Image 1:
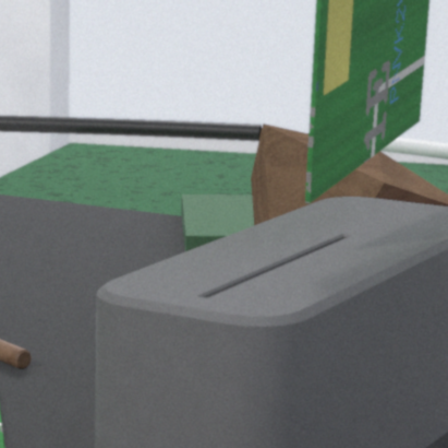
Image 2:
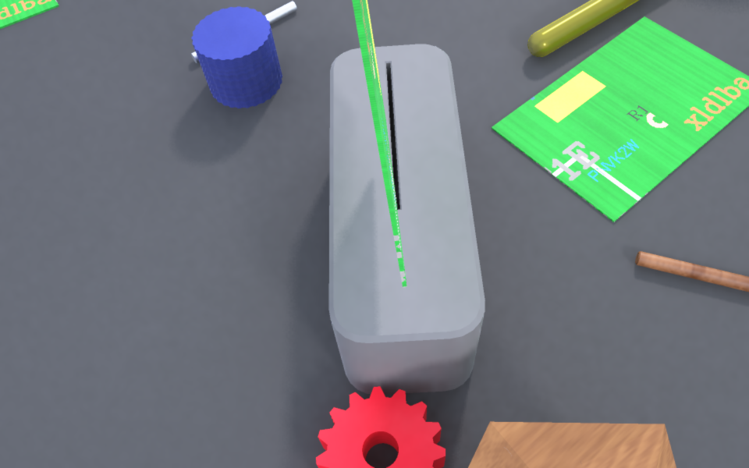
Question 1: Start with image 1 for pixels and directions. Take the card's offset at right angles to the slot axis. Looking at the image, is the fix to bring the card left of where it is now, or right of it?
The fix is to bring it left.
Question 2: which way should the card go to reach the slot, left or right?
left
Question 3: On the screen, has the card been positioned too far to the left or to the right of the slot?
It has been positioned too far to the right.
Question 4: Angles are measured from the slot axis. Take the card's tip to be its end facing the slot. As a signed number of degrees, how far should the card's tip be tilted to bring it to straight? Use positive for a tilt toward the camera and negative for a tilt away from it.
+8.4°
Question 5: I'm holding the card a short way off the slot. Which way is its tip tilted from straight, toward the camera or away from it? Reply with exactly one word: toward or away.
away
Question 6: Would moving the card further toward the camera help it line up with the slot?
Yes
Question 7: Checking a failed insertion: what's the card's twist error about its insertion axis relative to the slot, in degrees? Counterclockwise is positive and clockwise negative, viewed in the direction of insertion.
2.7°
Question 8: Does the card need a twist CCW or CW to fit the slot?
It needs a 2.7° twist CW.
